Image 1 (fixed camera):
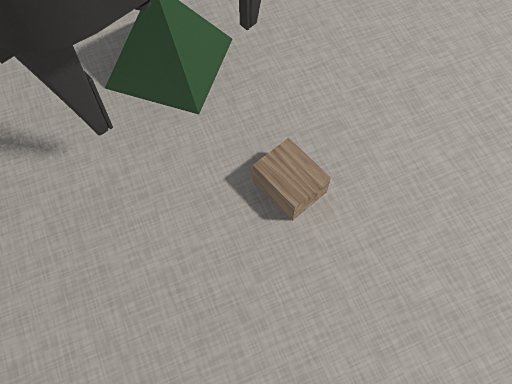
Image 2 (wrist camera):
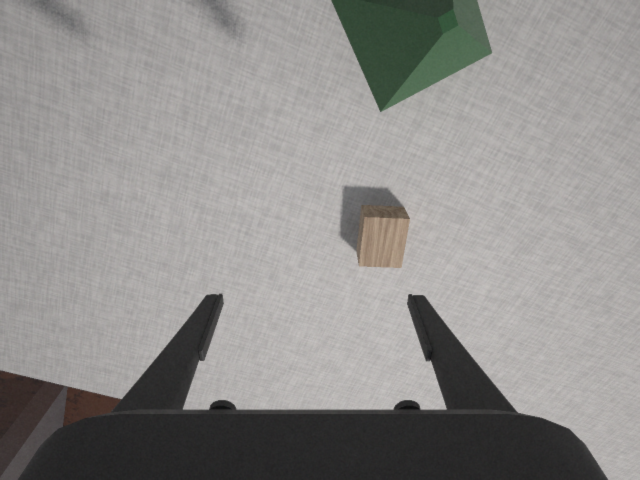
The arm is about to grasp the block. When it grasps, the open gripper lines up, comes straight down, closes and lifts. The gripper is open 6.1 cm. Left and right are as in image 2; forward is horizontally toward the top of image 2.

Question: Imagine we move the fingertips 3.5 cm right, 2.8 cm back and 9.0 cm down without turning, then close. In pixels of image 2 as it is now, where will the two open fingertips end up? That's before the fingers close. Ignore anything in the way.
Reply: [323, 241] and [430, 242]

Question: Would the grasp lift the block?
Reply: Yes
